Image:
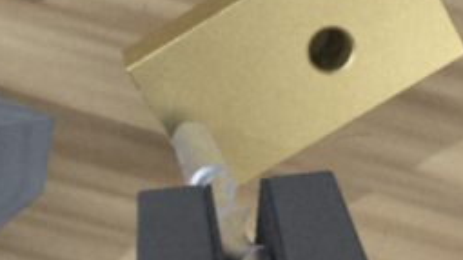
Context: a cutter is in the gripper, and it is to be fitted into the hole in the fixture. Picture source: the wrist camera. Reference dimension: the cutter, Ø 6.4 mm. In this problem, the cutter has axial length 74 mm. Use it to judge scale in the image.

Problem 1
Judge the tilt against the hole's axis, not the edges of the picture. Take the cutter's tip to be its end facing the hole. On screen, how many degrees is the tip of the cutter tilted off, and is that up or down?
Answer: 2°, down

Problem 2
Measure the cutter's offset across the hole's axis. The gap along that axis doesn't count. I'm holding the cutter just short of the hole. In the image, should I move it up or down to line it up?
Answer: up

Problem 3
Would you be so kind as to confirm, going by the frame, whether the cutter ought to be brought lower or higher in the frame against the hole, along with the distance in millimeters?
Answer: Higher, 14.5 mm
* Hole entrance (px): (331, 50)
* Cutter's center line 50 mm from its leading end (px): (228, 224)
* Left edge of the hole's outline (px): (309, 50)
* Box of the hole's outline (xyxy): [309, 28, 352, 72]
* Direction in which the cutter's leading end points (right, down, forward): [-0.03, -0.22, 0.97]
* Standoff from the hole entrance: 4.0 mm
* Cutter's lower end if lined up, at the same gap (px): (336, 54)
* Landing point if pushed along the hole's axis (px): (189, 133)
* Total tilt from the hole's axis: 2 degrees
